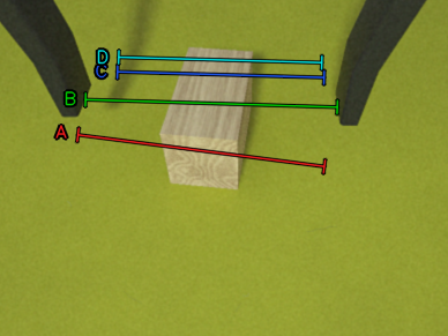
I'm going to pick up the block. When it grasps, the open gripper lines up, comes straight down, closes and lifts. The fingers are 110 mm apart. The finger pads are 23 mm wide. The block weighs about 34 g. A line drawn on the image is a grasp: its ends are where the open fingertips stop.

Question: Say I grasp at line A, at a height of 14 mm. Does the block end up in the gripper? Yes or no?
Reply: Yes
